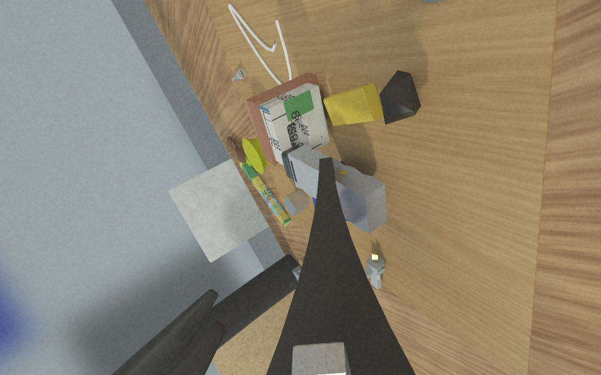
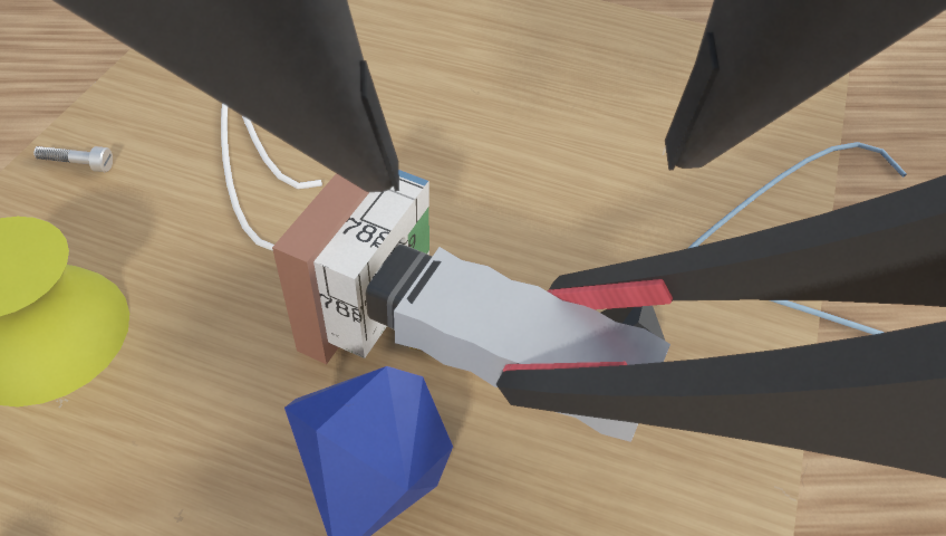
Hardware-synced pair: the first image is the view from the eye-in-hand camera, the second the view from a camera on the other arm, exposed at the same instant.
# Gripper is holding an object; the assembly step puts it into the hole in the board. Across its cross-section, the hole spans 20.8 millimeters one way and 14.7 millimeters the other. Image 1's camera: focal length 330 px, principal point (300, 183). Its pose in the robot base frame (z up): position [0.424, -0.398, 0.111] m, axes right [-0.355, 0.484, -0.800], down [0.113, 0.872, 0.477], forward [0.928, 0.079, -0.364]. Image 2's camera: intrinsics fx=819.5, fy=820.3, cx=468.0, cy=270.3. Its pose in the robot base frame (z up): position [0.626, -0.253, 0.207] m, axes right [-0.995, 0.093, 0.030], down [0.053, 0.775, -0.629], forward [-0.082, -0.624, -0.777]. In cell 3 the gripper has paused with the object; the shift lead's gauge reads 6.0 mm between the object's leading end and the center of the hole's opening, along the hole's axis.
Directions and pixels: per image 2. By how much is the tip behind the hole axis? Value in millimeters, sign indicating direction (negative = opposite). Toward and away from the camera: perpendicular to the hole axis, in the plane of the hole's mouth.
-17.7

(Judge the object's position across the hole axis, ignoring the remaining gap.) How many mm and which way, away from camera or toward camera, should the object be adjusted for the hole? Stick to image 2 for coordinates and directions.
17.7 mm away from the camera.

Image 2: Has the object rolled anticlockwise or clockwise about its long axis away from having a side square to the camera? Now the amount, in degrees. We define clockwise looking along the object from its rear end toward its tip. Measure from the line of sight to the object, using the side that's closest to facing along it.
35 degrees clockwise
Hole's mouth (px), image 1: (299, 135)
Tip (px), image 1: (292, 161)
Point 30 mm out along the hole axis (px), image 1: (326, 147)
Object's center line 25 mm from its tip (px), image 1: (313, 173)
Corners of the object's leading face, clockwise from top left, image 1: (280, 152), (297, 144), (302, 168), (287, 177)
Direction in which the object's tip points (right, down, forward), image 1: [-0.56, -0.36, 0.75]
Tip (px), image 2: (384, 280)
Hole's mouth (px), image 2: (388, 273)
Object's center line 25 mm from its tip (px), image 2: (464, 314)
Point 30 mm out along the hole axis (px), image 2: (477, 311)
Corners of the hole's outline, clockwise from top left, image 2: (404, 234), (405, 265), (372, 313), (369, 282)
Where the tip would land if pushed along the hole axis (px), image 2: (365, 272)
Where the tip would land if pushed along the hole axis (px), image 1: (287, 158)
